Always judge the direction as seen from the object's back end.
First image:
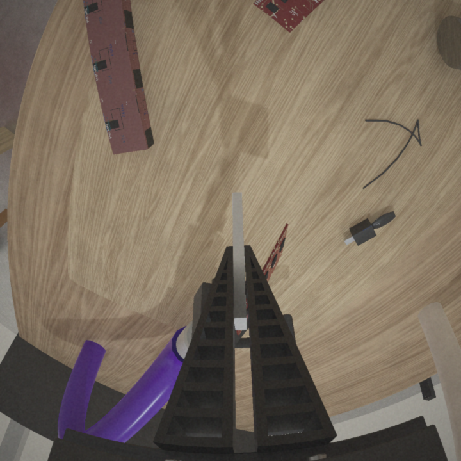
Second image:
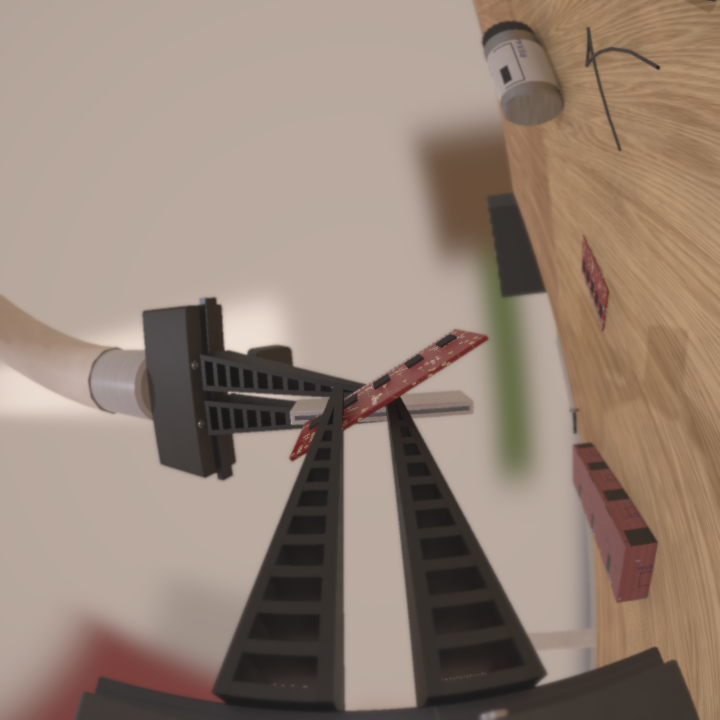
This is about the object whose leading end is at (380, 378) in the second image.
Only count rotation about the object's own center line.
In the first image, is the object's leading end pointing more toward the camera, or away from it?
toward
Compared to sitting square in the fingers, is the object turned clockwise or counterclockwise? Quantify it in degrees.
counterclockwise, 29.2°
